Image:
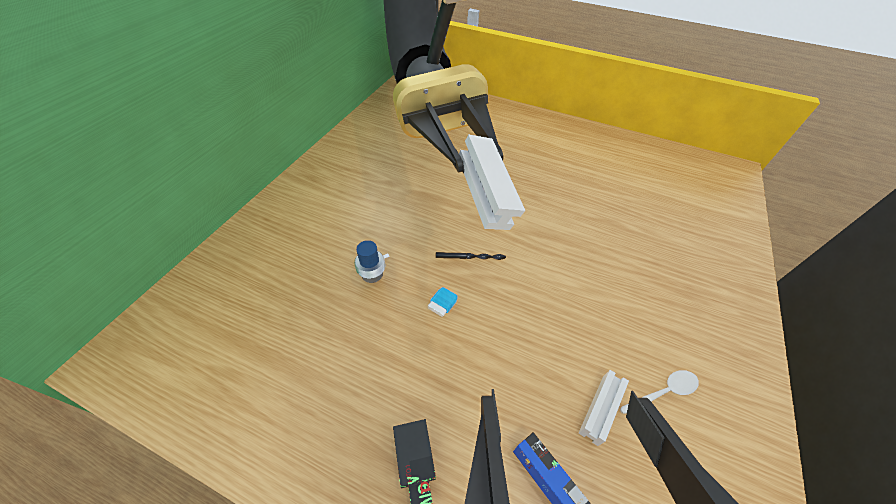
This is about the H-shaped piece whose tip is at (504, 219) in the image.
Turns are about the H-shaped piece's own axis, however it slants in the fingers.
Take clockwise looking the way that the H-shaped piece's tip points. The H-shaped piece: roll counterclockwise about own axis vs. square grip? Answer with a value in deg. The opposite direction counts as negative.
26
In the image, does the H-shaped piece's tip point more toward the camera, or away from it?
toward
